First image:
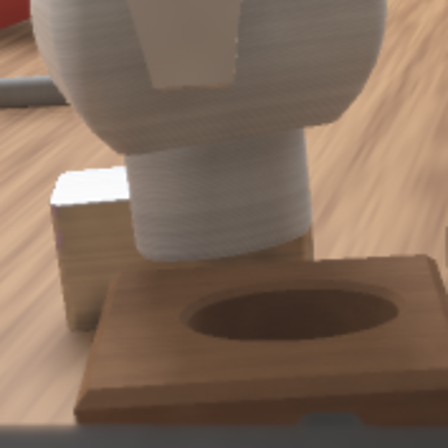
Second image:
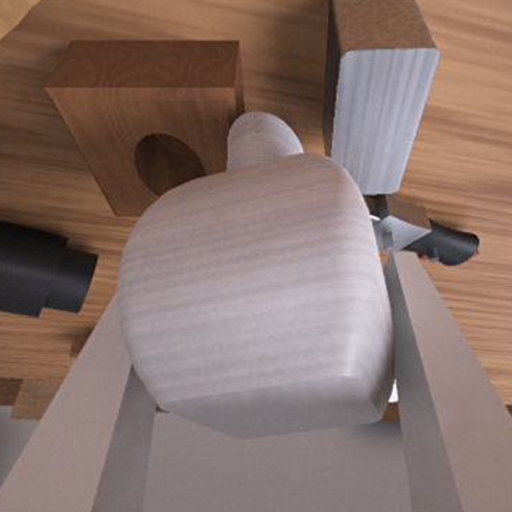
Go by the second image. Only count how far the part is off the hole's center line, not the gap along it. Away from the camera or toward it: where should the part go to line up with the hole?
Away from it

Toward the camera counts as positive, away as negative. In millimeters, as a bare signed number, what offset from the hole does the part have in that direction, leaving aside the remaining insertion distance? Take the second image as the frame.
14.1

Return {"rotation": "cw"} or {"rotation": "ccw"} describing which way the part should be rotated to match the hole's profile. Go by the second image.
{"rotation": "cw"}

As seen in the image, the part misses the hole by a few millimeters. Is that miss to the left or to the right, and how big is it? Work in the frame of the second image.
To the right, 22.5 mm

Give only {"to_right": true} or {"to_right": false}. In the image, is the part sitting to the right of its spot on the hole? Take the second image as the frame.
{"to_right": true}

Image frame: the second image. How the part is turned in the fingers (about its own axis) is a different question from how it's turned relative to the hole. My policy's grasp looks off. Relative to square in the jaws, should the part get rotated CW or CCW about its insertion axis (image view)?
CW

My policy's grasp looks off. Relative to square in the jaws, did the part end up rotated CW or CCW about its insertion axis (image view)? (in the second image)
CCW

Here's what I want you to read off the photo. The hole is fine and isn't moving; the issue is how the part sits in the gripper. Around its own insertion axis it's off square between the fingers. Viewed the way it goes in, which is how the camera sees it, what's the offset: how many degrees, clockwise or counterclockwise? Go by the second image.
17 degrees counterclockwise

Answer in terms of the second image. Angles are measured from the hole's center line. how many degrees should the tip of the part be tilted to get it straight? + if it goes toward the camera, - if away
+3°

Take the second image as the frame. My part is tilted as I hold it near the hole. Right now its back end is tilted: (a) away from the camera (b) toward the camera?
b

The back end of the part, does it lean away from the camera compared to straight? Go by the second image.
No

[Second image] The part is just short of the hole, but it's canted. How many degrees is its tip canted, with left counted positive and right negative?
+3°
